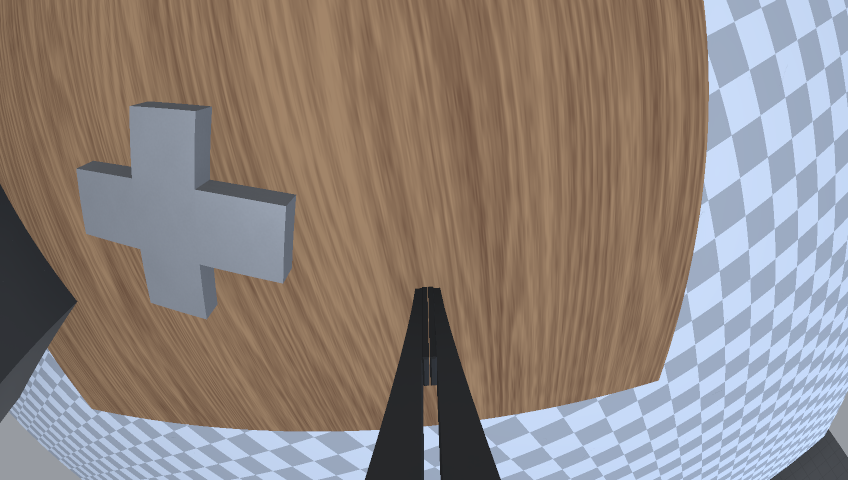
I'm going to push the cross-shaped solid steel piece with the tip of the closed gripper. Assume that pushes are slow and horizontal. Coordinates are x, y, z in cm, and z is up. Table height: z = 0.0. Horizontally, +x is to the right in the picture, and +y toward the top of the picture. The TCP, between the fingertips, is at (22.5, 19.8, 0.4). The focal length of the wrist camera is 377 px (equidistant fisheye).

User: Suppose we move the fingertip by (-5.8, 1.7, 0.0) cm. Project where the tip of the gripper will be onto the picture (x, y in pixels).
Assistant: (259, 256)

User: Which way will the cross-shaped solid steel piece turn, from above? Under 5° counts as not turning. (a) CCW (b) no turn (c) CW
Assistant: b
